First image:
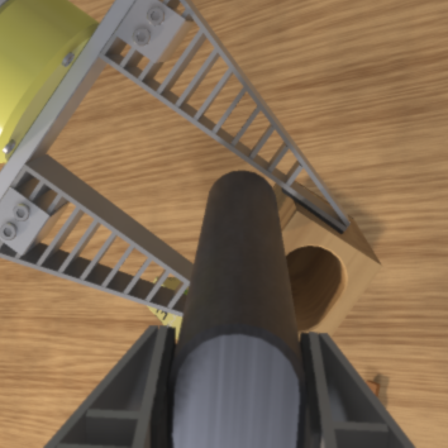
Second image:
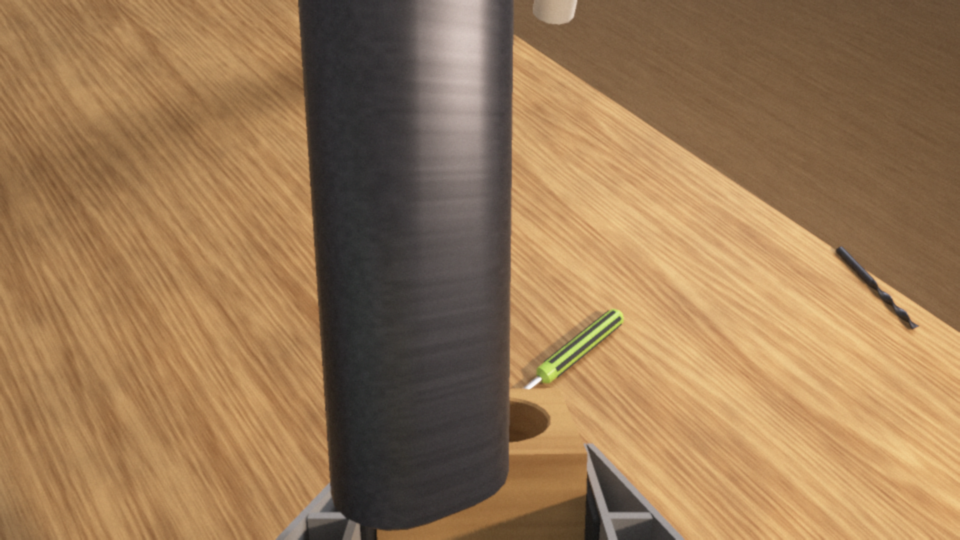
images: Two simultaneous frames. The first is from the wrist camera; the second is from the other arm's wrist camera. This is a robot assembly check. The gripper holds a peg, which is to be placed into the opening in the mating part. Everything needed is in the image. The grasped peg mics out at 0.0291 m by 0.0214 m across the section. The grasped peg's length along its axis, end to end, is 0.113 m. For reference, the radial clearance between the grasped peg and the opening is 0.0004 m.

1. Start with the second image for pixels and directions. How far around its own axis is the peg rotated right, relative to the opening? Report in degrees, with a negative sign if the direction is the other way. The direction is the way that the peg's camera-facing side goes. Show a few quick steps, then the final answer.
Across its tip, its midline runs from (344, 510) to (490, 459)
Matched to the opening, that would run from (341, 484) to (503, 481)
So it's rolled about 30° right
Final answer: 30
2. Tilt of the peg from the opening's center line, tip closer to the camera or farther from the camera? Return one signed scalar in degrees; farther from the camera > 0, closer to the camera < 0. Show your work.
If it were straight, the peg would be seen about 60° from end-on
It's seen about 57° from end-on
Its rear end leans 60 - 57 = 3° closer to the camera, so its tip points farther from the camera
Final answer: 3
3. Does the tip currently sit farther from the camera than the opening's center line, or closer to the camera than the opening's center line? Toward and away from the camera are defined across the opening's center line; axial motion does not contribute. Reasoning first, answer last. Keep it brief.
The second image: tip at (422, 483), opening at (479, 417)
The first image: tip at (241, 215), opening at (303, 289)
Let g be the gap along the axis, d the offset away from the second image's camera, and s the offset to the right in the second image
s ≈ -10.6 mm
In the second image it looks -10.2 mm out along the axis: 0.91 g + 0.42 d + 0.02 s = -10.2
In the first image it looks -12.1 mm across the axis (right is positive): 0.66 d - 0.75 s = -12.1
Solving: g = 3.0 mm, d = -30.4 mm
Final answer: Closer
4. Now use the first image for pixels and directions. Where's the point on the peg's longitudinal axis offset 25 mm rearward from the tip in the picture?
(240, 240)
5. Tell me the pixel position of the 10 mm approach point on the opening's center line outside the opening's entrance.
(307, 302)
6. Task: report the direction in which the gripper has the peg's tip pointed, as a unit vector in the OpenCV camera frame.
[0.06, -0.12, 0.99]
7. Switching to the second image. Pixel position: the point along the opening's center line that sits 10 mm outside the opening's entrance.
(478, 373)
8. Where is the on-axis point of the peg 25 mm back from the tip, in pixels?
(418, 336)
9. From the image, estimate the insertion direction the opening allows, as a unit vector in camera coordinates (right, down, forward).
[0.00, 0.98, 0.17]
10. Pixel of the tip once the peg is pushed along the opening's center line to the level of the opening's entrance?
(423, 499)
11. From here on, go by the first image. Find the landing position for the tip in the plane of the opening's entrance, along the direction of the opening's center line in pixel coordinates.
(240, 212)
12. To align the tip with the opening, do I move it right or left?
Right
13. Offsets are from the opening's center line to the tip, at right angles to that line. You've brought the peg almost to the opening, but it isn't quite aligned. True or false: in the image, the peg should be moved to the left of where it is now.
False
